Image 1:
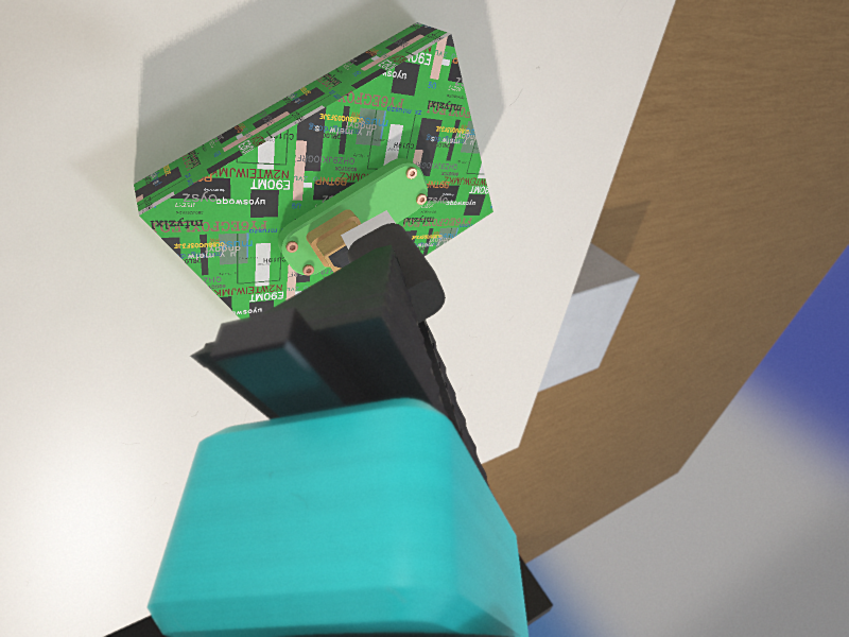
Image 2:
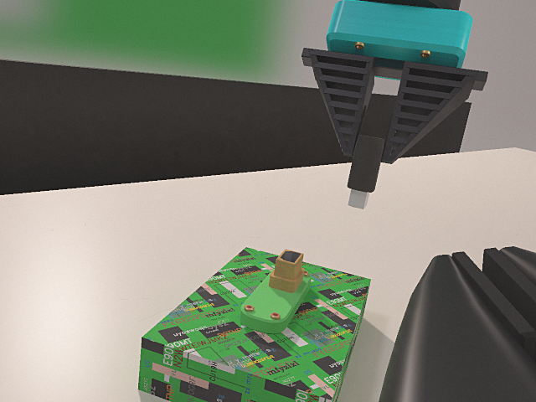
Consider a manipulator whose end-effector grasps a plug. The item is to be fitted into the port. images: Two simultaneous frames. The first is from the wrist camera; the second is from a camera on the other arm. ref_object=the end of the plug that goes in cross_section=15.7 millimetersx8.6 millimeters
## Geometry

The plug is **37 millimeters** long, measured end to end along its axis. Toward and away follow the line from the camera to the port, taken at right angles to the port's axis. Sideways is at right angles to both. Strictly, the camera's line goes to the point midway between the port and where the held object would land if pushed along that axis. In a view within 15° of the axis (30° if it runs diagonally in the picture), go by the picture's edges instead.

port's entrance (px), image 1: [349, 253]
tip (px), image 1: [368, 232]
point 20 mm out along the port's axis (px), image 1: [369, 279]
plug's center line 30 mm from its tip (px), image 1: [404, 290]
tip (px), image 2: [357, 205]
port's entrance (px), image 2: [290, 256]
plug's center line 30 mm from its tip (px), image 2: [369, 150]
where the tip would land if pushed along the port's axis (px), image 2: [343, 273]
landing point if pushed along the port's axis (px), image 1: [324, 182]
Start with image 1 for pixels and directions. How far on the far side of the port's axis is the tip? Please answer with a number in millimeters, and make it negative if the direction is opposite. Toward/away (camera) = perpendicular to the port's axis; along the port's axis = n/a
-31.7
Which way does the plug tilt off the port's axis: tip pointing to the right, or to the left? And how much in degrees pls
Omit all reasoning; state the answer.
right, 6°
